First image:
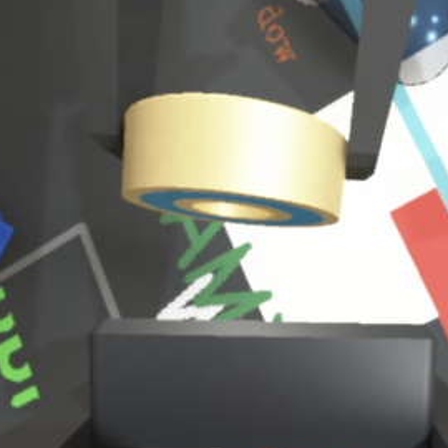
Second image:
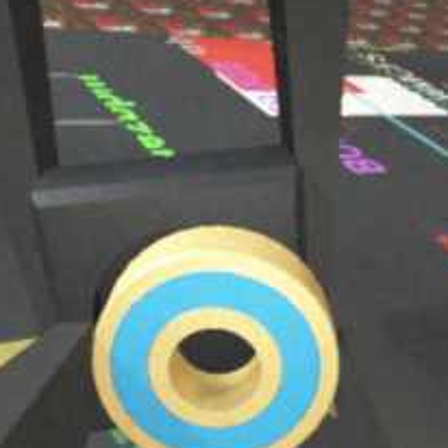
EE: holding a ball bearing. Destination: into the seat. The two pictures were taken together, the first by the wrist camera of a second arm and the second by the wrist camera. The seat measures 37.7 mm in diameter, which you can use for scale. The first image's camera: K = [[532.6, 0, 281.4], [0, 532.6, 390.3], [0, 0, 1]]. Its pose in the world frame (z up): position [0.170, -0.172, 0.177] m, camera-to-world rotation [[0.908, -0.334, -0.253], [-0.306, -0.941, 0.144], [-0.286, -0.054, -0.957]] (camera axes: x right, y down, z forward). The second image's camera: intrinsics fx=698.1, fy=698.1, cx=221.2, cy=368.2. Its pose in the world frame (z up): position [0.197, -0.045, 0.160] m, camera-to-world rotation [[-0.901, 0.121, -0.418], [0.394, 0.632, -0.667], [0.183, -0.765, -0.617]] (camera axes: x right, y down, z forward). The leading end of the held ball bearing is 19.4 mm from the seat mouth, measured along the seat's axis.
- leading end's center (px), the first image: x=233, y=210
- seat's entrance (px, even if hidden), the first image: x=262, y=324
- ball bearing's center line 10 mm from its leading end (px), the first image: x=238, y=150
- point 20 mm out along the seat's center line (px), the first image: x=264, y=215
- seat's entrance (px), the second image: x=190, y=319
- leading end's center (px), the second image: x=218, y=336
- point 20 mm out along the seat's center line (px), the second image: x=192, y=372
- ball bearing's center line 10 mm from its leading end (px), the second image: x=215, y=364
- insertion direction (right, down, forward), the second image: [-0.05, -0.51, 0.86]
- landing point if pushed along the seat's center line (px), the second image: x=213, y=288
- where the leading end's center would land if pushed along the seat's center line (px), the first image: x=232, y=323
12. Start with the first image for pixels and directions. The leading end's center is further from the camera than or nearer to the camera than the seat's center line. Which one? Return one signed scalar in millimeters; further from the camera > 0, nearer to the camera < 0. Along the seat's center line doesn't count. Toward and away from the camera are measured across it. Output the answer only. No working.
-5.5
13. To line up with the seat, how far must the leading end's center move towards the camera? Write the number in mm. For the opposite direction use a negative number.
-5.5
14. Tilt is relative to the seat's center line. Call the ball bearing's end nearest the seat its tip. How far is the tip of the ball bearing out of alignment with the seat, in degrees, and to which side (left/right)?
4 degrees, left
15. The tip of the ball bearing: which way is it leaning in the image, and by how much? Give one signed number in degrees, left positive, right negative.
4°
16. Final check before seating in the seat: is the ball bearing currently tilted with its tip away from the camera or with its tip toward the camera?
It is tilted with its tip 4° away from the camera.
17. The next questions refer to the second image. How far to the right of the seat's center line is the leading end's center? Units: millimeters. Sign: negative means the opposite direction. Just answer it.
+4.7
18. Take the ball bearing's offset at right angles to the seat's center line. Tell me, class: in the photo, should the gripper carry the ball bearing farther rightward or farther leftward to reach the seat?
It should carry it farther leftward.
